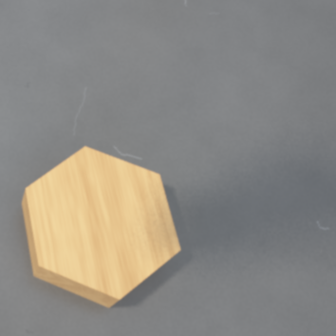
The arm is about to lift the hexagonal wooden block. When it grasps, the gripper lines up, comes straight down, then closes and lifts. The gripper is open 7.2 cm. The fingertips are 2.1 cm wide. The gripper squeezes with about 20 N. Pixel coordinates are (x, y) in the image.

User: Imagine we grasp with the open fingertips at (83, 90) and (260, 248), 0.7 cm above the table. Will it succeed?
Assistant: No.
